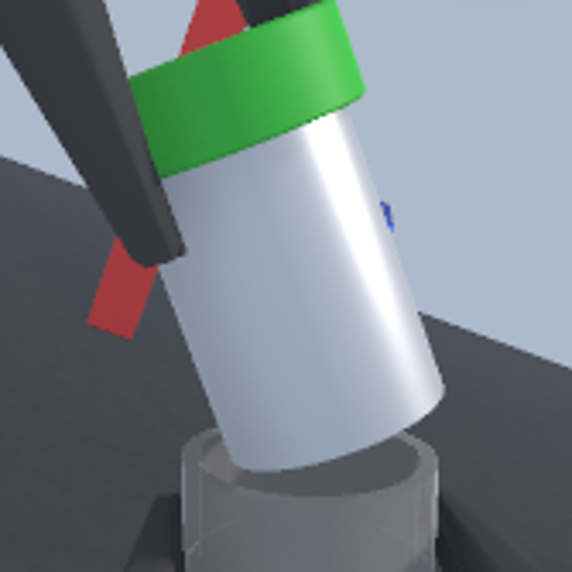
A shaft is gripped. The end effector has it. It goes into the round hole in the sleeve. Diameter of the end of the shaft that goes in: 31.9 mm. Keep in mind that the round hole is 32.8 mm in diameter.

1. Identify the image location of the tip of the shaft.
(335, 420)
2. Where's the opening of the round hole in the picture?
(308, 455)
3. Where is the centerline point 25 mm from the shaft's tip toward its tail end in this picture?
(276, 259)
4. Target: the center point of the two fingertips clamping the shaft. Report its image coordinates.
(253, 211)
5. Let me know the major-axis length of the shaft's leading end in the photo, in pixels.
223
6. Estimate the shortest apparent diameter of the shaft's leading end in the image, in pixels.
65
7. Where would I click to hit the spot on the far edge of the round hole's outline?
(309, 420)
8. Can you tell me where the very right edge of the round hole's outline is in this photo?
(420, 458)
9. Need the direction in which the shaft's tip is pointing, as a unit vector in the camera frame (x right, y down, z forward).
[0.36, 0.92, 0.18]
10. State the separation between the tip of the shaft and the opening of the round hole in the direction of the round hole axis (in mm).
6.8
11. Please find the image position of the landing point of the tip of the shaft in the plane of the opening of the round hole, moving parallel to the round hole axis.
(334, 465)
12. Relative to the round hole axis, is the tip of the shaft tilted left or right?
Right
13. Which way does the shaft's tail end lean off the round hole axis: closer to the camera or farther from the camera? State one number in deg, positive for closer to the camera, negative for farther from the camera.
-1
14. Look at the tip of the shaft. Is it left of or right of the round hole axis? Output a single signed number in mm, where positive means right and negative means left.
3.9
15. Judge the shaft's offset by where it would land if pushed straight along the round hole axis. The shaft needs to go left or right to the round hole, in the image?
Left
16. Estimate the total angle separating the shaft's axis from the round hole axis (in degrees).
20
